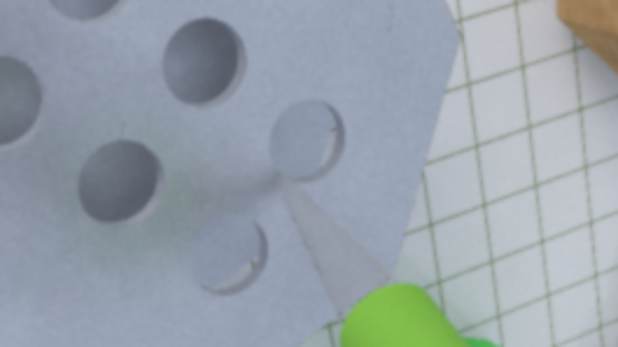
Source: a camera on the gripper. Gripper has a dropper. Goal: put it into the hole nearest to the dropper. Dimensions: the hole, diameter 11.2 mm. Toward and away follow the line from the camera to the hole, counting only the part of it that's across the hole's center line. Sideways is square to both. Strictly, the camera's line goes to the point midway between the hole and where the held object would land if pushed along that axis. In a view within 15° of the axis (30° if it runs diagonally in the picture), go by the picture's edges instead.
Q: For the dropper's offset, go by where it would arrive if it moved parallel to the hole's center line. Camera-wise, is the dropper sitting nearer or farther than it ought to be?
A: nearer
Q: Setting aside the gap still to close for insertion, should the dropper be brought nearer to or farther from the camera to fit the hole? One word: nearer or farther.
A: farther
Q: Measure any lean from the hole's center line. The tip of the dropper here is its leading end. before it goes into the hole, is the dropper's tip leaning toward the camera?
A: yes
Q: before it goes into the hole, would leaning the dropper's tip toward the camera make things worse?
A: yes
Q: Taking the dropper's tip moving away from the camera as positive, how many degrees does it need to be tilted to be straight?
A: 11.1°
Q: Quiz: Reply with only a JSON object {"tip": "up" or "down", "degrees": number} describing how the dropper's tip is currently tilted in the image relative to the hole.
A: {"tip": "up", "degrees": 16.8}
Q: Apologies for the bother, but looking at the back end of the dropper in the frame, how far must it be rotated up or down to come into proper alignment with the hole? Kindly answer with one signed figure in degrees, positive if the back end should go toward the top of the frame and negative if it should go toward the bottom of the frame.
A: +16.8°
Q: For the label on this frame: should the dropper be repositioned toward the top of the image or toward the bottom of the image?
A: Top
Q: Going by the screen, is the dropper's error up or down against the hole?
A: The error is down on the screen.
